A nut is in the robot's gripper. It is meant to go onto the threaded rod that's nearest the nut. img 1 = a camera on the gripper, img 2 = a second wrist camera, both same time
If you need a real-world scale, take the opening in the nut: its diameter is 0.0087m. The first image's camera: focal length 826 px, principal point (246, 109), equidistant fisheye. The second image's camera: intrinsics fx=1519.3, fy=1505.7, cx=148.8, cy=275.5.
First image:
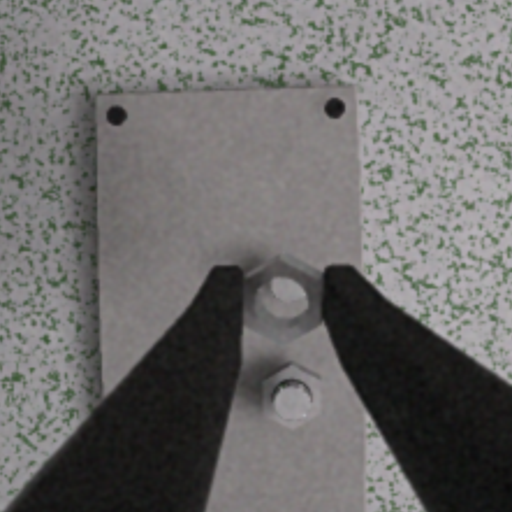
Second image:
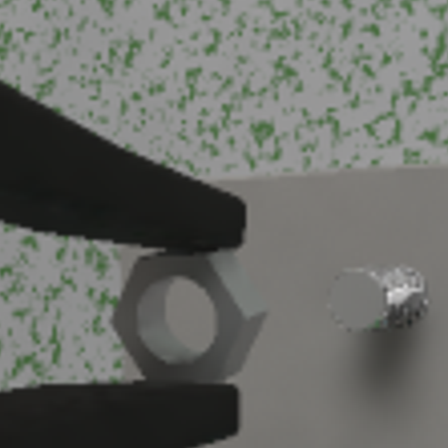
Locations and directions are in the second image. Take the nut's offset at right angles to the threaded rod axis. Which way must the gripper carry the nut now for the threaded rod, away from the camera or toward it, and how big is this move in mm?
Toward the camera, 1.3 mm.
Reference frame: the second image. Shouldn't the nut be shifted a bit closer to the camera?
Yes
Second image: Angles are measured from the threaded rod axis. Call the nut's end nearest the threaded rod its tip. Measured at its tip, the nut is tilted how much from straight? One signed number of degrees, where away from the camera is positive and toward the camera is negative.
+8°
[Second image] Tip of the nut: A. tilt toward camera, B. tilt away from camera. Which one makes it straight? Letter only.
A
